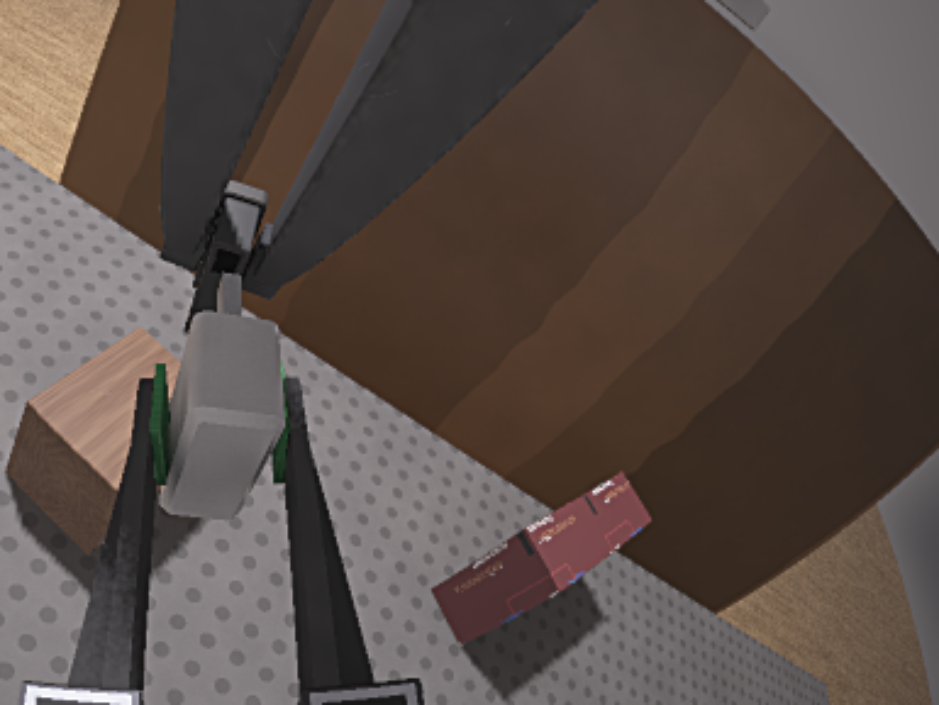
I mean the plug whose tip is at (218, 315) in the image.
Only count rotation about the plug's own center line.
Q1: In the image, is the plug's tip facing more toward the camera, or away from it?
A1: Away
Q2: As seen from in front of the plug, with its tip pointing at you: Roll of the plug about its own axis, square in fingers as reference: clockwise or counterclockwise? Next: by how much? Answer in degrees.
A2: Counterclockwise, 13°
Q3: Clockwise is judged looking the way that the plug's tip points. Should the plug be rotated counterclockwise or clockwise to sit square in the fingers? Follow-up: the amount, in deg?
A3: Counterclockwise, 13°
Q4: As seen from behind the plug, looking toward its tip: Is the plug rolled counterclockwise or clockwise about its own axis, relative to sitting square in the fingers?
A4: Clockwise
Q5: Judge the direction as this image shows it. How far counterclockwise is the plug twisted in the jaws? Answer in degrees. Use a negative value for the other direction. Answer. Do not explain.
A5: -13
